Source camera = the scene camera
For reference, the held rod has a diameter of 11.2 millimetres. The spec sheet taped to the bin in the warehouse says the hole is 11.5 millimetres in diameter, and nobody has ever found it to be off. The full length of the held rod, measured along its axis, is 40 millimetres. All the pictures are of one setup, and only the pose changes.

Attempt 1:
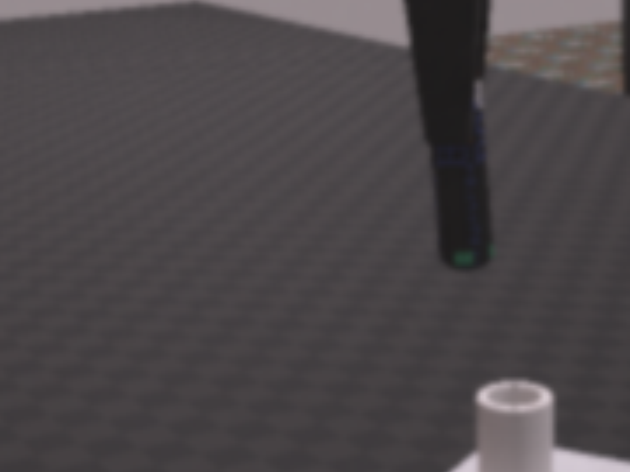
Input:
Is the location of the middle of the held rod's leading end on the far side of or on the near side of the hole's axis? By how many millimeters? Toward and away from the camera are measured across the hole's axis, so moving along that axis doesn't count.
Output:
0.3 mm to the far side

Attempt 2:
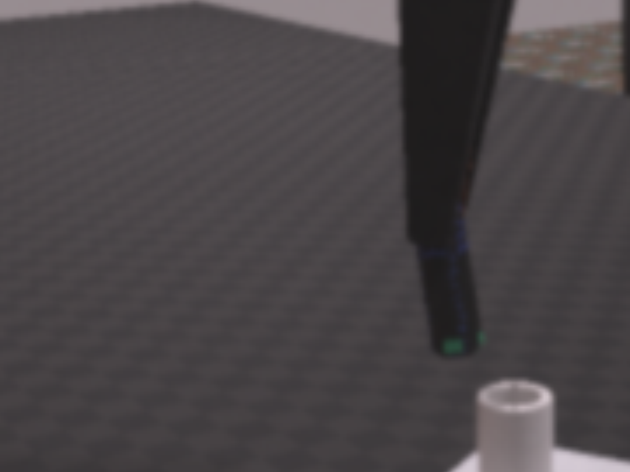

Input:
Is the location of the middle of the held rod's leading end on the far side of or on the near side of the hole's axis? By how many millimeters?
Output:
12.1 mm to the far side

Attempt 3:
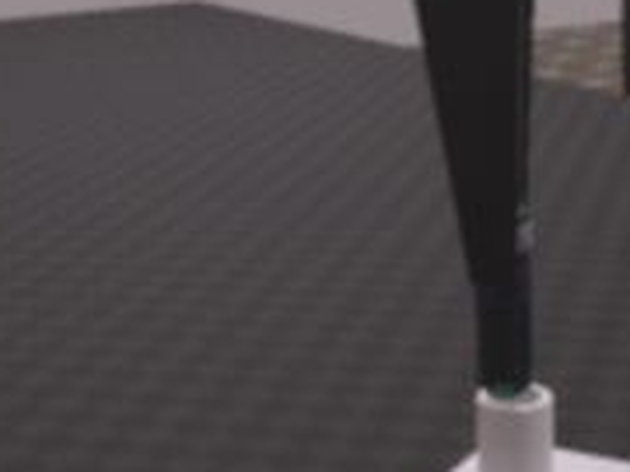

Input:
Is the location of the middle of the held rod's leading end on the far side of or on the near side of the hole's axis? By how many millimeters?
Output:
5.1 mm to the near side

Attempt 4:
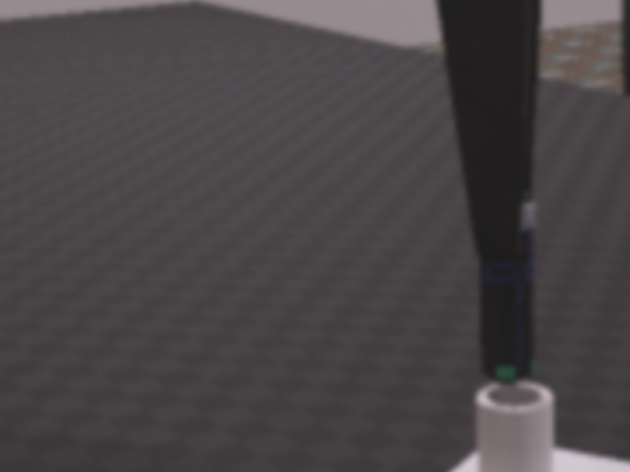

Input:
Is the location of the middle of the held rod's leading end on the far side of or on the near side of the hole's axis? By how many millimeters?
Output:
5.0 mm to the far side

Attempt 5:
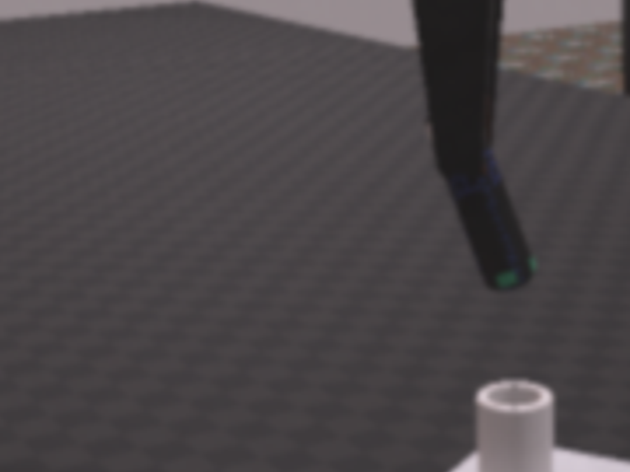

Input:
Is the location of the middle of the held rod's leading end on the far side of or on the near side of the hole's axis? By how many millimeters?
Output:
4.7 mm to the far side

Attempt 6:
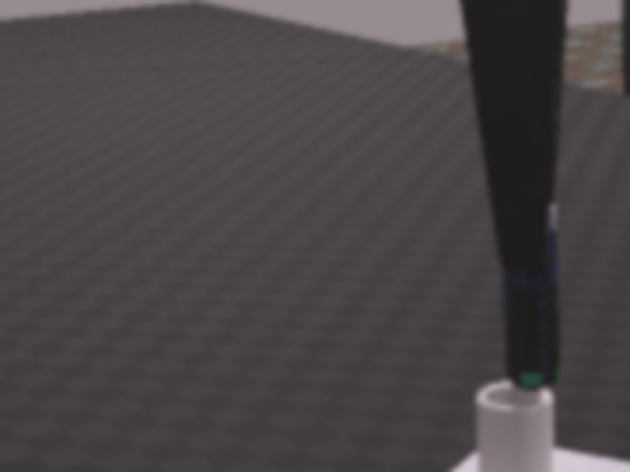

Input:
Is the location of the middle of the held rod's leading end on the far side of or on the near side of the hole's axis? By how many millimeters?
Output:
2.2 mm to the near side

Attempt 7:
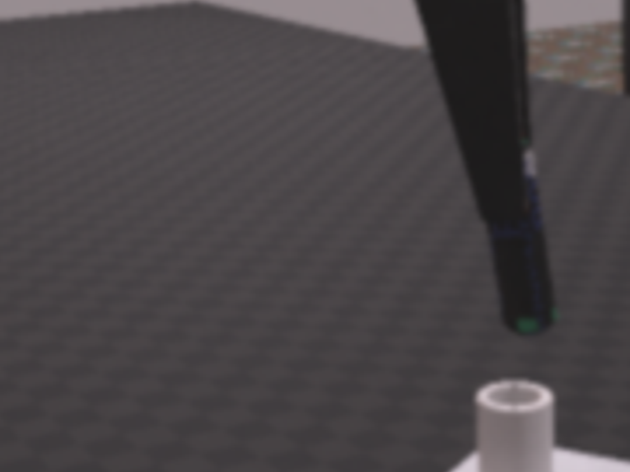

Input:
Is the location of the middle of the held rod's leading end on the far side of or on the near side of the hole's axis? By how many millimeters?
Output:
1.2 mm to the near side
